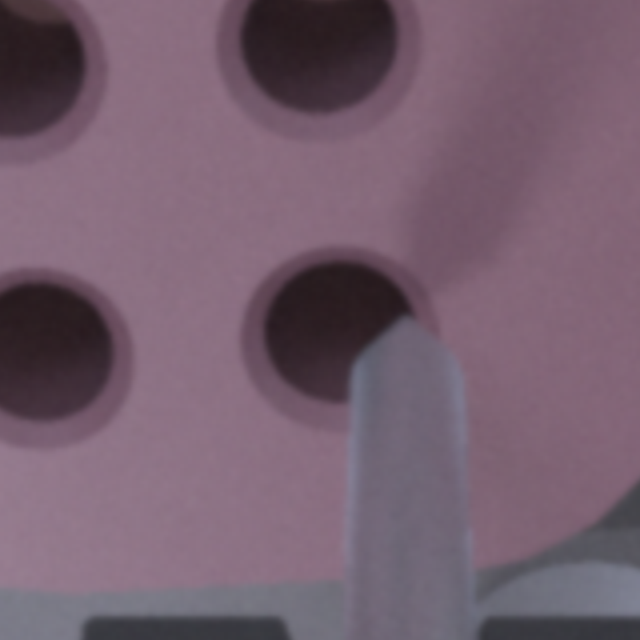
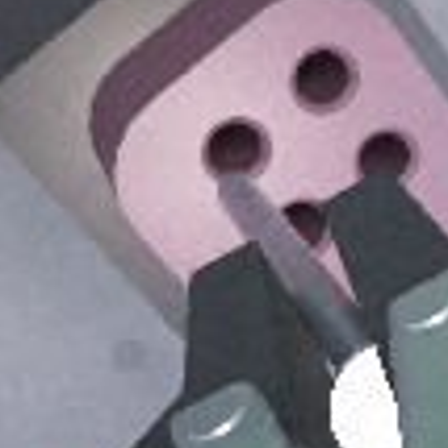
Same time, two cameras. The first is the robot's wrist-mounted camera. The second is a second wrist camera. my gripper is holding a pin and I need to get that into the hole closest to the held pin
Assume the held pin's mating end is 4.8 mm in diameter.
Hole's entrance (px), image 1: (339, 340)
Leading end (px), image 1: (406, 323)
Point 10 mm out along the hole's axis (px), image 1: (336, 419)
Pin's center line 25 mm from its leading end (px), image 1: (408, 565)
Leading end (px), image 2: (224, 175)
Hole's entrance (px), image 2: (236, 151)
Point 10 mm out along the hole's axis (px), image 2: (258, 176)
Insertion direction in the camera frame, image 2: [-0.14, -0.30, 0.94]
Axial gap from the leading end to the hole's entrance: 1.1 mm
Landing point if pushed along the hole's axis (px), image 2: (222, 173)
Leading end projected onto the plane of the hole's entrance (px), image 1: (406, 315)
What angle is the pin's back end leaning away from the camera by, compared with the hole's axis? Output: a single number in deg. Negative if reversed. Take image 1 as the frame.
2
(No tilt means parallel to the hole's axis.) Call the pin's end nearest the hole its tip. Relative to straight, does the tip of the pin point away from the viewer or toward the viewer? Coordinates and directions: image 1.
toward
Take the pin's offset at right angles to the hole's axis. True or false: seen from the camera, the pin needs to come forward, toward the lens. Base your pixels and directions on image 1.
False
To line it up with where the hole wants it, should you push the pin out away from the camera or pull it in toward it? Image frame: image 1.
Push out
